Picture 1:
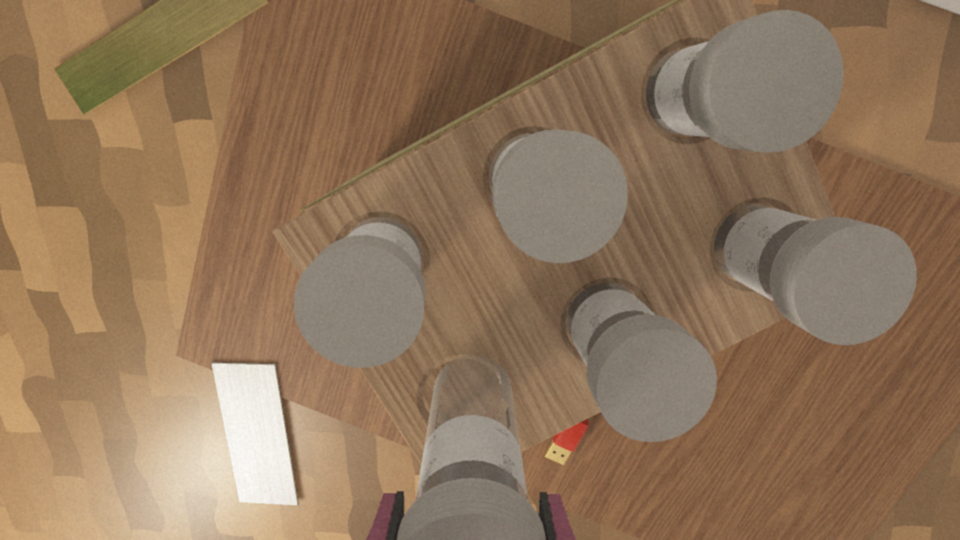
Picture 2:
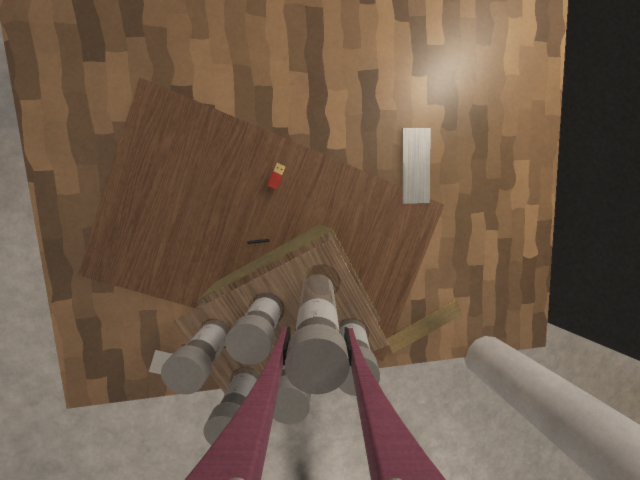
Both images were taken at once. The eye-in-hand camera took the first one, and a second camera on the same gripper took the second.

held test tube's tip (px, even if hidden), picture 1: (472, 390)
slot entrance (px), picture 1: (462, 397)
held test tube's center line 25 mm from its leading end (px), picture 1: (472, 426)
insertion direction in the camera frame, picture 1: [-0.05, -0.24, 0.97]
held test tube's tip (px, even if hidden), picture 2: (317, 288)
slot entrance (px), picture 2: (321, 281)
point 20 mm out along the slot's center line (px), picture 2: (320, 291)
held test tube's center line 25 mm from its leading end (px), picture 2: (317, 302)
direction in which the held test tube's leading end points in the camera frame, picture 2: [0.00, -0.22, 0.97]
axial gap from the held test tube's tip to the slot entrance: 4 mm
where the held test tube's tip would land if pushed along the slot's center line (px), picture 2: (318, 286)
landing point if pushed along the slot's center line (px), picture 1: (472, 386)
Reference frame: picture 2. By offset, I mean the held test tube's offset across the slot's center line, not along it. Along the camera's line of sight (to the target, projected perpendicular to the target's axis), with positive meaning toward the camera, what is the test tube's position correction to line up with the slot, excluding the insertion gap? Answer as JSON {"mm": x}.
{"mm": 5}
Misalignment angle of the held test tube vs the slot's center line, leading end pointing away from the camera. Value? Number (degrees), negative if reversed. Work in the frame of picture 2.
-1
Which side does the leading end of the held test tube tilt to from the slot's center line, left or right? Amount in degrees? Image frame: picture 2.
left, 3 deg
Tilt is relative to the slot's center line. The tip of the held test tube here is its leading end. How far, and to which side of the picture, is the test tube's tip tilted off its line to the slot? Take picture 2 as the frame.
3° to the left
